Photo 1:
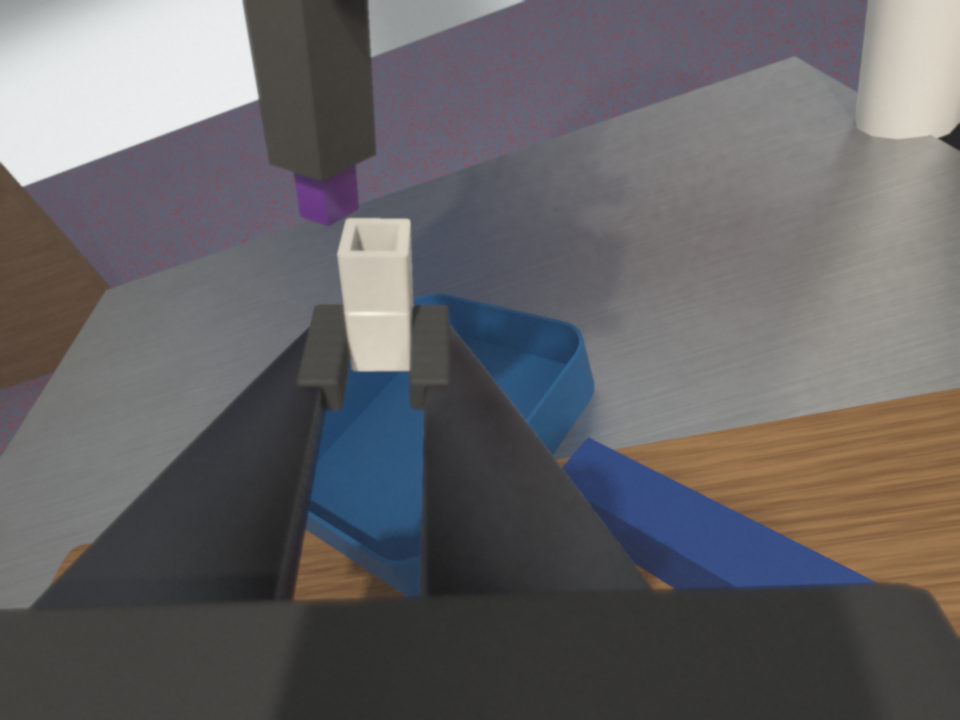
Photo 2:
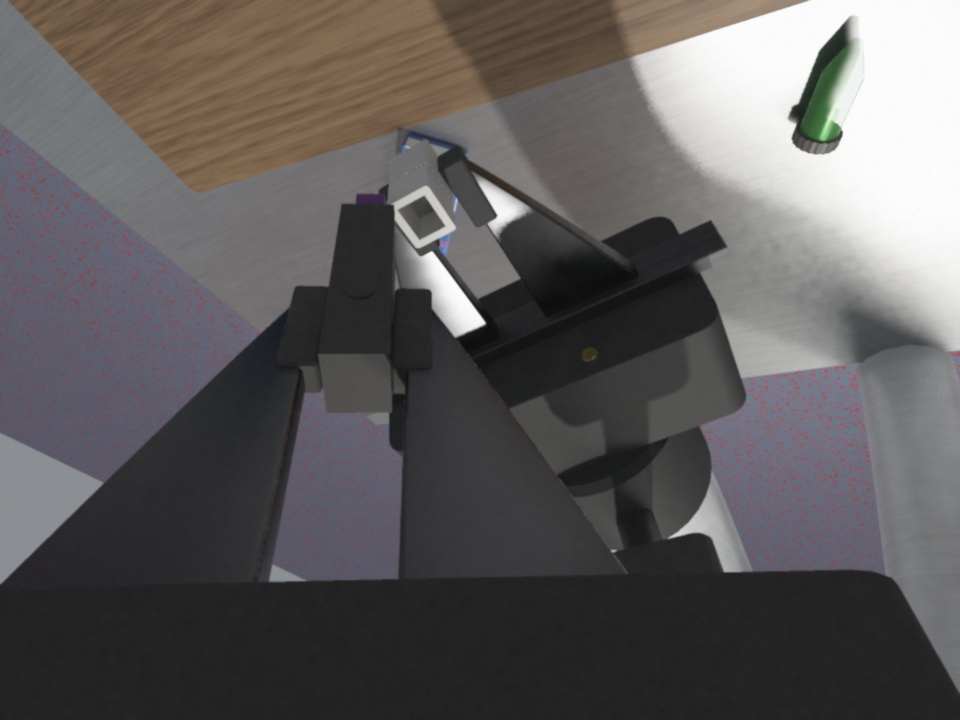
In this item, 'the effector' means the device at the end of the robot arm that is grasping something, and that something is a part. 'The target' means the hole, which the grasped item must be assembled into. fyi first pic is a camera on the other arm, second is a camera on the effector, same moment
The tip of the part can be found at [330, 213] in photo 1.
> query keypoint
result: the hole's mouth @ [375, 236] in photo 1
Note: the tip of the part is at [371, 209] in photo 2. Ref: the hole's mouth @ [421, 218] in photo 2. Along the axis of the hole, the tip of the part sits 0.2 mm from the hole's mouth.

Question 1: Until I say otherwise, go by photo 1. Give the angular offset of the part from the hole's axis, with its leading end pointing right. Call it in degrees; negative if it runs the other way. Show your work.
Leading end at [330, 213]
30 mm back along its center line: [309, 20]
If it were straight, that would be at [305, 20]
The difference has a component of 3.7 px right
At about 7.16 px/mm, that's 3.7 / 7.16 = 0.5 mm
Its tail end leans asin(0.5 / 30) = 1° that way, so its leading end points left
=> -1
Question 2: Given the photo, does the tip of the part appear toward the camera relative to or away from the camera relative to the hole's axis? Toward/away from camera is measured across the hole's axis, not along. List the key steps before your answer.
Photo 1: leading end at [330, 213], hole at [375, 236]
Photo 2: leading end at [371, 209], hole at [421, 218]
Let g be the gap along the axis, d the offset away from photo 1's camera, and s the offset to the right in photo 1
s ≈ -7.2 mm
In photo 1 it looks 4.3 mm out along the axis: 0.88 g + 0.47 d + 0.02 s = 4.3
In photo 2 it looks -1.7 mm out along the axis: 0.52 g - 0.65 d - 0.56 s = -1.7
Solving: g = 0.2 mm, d = 9.0 mm
=> away
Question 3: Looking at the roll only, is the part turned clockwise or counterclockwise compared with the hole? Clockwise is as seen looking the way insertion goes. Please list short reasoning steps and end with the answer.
Across its leading end, its midline runs from [317, 209] to [343, 218]
Matched to the hole, that would run from [313, 213] to [347, 214]
So it's rolled about 33° clockwise
=> clockwise
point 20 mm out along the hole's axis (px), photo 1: [365, 113]
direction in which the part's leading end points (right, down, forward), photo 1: [-0.06, 0.77, 0.63]
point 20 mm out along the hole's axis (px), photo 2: [422, 269]
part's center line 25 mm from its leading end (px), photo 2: [366, 274]
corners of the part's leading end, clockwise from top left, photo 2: [357, 193], [384, 194], [385, 225], [359, 224]
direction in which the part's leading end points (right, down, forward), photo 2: [-0.08, -0.69, 0.72]
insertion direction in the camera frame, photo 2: [-0.07, -0.70, 0.71]
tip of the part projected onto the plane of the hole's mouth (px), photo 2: [371, 208]
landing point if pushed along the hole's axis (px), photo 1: [330, 214]
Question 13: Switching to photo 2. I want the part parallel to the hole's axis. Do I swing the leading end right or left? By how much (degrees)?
right, 1 deg
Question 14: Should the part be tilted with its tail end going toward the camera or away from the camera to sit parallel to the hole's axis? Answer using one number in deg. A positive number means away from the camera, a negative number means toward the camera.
1
